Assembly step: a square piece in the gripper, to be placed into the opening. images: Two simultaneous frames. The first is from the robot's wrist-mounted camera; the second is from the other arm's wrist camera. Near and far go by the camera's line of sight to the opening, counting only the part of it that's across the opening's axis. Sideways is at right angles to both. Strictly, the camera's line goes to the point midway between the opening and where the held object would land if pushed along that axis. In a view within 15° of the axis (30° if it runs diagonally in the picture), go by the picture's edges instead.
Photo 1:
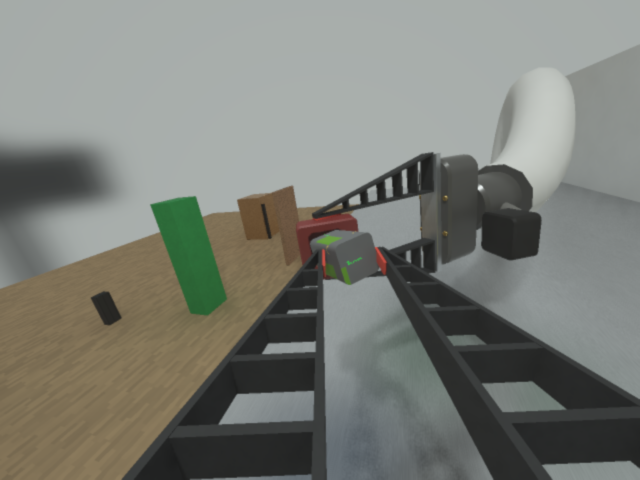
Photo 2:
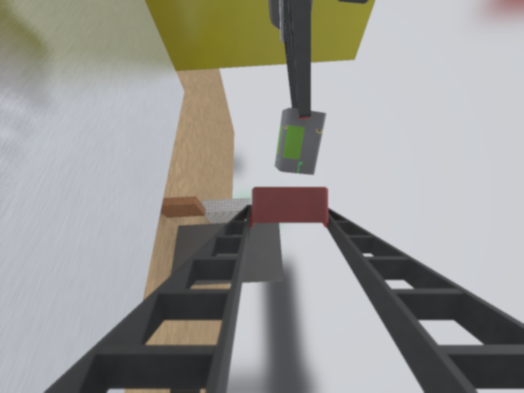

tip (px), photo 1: (329, 250)
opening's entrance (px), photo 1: (327, 247)
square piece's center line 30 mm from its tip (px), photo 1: (351, 256)
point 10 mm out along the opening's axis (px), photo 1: (329, 252)
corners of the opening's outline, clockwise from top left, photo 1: (308, 234), (342, 228), (346, 260), (313, 266)
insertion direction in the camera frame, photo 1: [-0.11, -0.27, 0.96]
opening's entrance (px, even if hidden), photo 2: (290, 189)
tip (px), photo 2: (293, 170)
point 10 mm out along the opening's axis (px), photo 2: (290, 174)
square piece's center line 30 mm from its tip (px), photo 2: (301, 124)
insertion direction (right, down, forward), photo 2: [0.00, 1.00, -0.02]
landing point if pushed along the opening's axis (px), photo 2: (293, 189)
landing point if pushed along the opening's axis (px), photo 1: (327, 245)
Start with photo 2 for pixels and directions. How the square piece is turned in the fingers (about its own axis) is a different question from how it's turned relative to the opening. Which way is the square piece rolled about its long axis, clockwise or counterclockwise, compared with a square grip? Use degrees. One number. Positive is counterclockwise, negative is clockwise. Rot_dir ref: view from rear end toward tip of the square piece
17
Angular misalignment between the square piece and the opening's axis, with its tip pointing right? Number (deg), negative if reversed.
-9
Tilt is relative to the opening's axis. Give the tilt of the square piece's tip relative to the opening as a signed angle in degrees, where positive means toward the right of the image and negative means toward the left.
-9°
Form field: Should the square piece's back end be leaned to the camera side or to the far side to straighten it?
The back end should be leaned 18° to the far side.
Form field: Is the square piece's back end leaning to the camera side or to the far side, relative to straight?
The back end leans 18° to the camera side.
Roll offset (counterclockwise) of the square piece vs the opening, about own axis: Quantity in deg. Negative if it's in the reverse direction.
8
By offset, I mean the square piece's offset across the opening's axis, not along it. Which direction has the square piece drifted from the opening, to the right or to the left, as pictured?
It has drifted to the right.
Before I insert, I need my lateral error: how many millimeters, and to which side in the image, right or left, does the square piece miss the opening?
2 mm, right
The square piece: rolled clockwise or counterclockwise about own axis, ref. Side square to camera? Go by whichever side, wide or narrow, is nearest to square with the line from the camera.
counterclockwise
